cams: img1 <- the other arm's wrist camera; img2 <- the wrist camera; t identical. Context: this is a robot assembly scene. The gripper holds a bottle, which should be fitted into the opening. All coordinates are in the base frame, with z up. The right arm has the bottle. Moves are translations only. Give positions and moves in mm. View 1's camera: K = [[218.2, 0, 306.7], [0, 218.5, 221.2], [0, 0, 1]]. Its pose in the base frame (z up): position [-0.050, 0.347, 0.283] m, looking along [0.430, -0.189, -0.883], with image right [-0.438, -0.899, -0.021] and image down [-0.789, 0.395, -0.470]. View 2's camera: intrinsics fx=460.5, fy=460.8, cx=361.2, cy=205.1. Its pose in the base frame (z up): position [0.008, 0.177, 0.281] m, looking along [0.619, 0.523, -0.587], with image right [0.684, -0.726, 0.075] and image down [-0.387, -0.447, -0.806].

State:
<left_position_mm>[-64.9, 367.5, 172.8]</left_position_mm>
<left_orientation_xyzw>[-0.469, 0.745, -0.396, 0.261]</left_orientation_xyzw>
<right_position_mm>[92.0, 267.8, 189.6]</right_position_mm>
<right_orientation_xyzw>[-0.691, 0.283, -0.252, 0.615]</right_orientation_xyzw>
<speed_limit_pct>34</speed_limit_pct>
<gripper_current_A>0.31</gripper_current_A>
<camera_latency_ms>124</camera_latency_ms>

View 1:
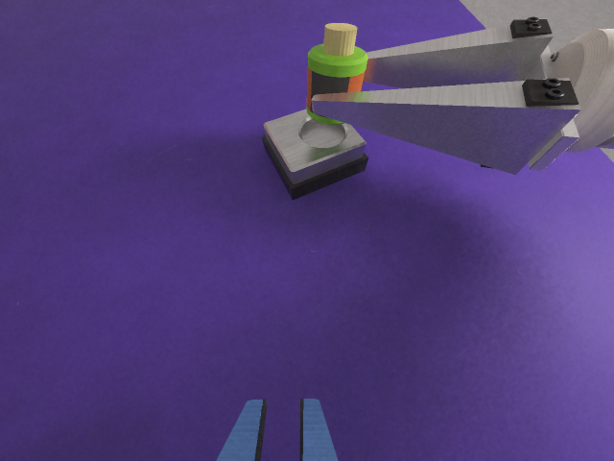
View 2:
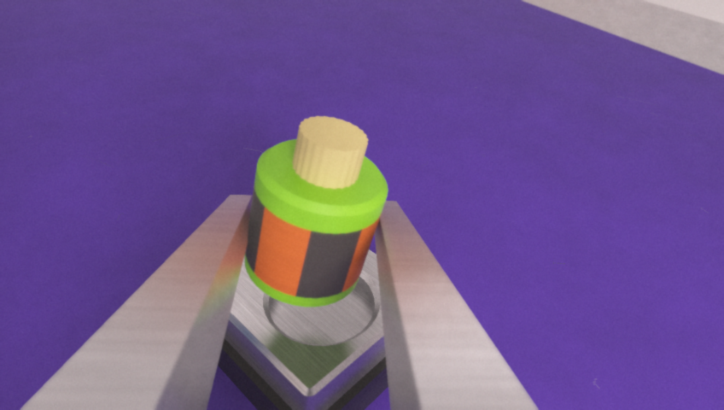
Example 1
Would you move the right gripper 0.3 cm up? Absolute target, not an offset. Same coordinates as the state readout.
[92.0, 267.8, 192.6]
